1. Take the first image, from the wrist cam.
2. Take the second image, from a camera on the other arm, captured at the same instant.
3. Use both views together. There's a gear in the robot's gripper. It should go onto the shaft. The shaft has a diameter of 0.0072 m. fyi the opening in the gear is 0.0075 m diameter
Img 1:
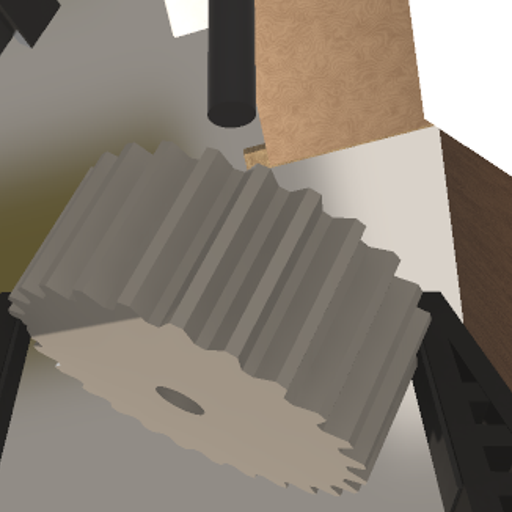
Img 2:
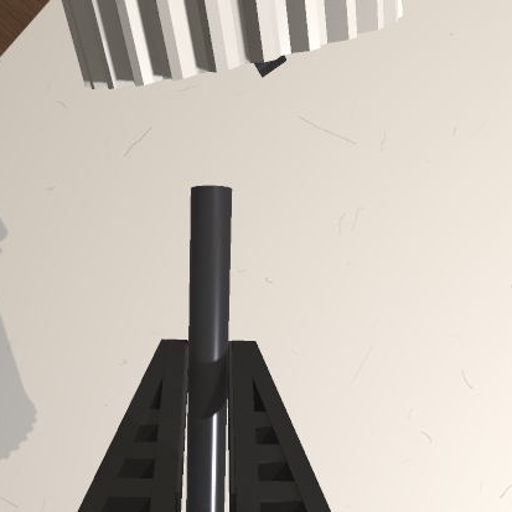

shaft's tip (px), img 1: (231, 114)
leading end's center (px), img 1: (248, 271)
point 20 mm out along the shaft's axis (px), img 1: (232, 240)
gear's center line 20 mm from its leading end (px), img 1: (185, 389)
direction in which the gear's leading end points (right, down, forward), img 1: [0.46, -0.84, 0.30]
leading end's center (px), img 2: (237, 48)
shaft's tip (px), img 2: (211, 188)
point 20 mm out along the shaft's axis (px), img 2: (213, 66)
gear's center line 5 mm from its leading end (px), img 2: (232, 15)
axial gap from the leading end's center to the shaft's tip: 23.3 mm
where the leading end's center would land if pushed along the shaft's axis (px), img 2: (234, 190)
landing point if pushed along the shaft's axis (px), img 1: (247, 127)
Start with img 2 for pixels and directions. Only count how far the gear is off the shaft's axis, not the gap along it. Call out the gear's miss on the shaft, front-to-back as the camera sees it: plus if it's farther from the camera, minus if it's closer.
+1.4 mm
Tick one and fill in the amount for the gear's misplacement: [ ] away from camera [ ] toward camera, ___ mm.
Away from camera, 1.4 mm
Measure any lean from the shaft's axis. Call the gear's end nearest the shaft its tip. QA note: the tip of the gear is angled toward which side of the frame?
Right
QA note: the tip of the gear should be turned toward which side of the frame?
Left
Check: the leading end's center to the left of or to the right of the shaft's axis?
right
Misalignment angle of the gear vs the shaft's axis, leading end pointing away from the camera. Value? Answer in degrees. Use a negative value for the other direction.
24
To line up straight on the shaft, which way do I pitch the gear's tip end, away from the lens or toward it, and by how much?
Toward the lens, 24°
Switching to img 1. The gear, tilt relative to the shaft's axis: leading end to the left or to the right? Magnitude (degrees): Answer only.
right, 26 deg
